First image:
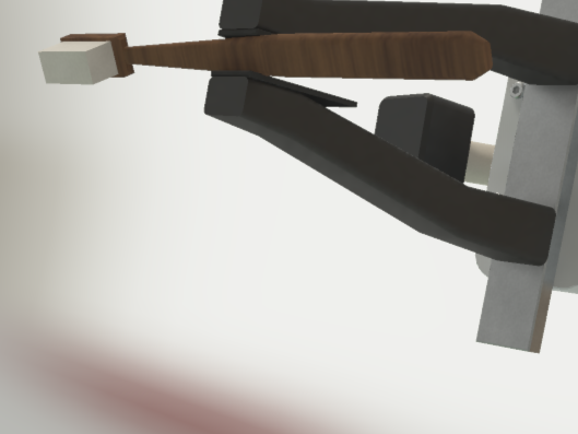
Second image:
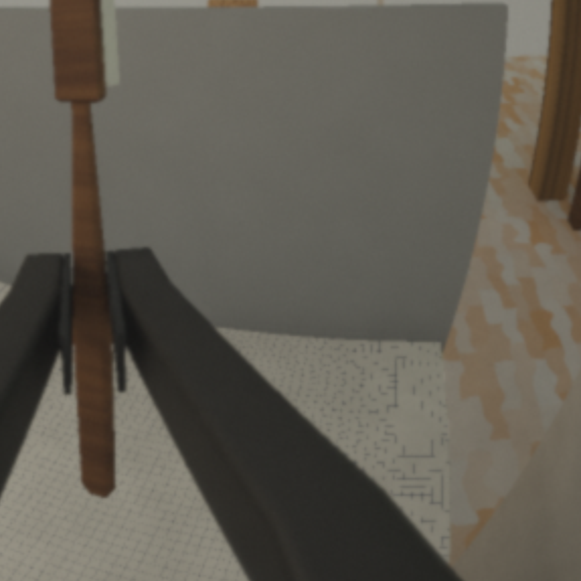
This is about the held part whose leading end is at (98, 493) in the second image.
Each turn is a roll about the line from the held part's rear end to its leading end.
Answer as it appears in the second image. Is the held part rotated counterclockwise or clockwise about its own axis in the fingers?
Clockwise
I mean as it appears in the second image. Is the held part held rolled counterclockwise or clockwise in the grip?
Clockwise
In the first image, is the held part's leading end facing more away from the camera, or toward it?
Toward
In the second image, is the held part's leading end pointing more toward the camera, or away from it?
Away
